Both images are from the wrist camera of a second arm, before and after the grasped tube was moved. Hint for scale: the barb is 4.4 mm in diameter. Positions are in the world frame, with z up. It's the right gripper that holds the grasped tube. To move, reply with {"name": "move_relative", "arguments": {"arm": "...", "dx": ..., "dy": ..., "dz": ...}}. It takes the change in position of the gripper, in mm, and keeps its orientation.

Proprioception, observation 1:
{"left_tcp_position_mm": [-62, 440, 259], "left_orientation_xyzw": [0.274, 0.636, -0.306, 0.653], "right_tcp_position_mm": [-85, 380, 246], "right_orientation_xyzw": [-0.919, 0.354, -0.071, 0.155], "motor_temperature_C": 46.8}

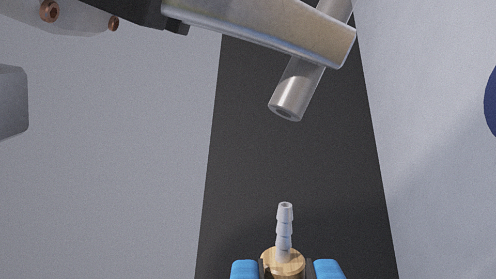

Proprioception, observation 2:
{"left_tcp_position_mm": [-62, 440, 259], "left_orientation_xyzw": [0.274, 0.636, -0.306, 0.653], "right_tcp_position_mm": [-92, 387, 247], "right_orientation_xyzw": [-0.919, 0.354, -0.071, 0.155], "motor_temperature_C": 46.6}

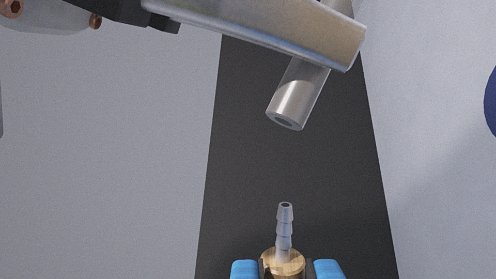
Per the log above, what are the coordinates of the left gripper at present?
[-62, 440, 259]
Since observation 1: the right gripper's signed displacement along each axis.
[-7, 7, 1]
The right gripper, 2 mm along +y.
{"name": "move_relative", "arguments": {"arm": "right", "dx": 0, "dy": 2, "dz": 0}}
